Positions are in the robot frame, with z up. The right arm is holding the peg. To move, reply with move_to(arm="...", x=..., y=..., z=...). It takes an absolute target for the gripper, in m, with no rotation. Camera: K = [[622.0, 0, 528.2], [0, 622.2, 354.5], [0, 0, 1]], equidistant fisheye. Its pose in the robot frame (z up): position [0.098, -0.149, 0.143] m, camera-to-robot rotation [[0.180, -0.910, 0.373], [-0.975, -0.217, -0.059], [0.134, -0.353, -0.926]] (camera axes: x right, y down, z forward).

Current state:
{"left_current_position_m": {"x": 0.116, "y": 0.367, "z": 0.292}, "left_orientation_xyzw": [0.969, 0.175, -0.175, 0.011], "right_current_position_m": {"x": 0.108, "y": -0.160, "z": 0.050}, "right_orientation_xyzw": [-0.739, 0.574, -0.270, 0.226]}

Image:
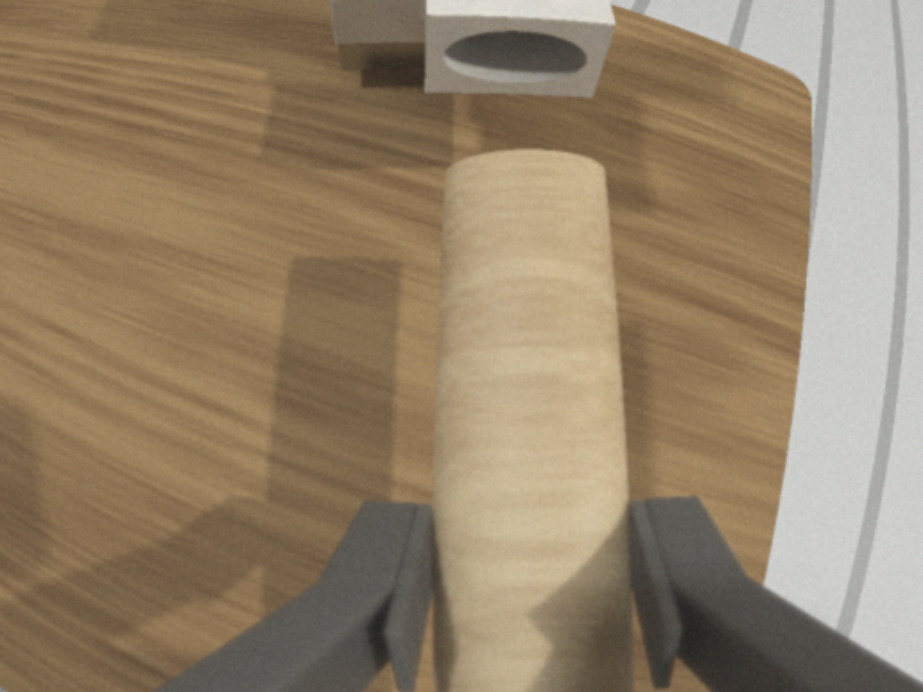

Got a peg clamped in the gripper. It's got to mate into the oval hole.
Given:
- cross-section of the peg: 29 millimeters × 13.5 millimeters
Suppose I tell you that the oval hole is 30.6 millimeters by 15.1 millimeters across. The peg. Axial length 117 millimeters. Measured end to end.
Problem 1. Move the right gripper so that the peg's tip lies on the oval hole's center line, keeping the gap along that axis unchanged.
move_to(arm="right", x=0.108, y=-0.160, z=0.050)
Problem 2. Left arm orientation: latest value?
[0.969, 0.175, -0.175, 0.011]
